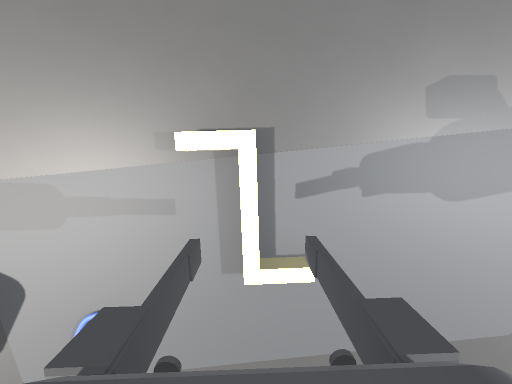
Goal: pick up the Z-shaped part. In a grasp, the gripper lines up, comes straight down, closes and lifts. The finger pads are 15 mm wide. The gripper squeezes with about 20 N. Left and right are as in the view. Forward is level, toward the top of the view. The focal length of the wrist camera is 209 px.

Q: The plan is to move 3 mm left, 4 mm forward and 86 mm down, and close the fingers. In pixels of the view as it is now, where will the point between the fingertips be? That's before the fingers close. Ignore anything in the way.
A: (249, 207)

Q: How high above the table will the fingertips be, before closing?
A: 12 mm

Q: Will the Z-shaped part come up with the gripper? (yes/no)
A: yes
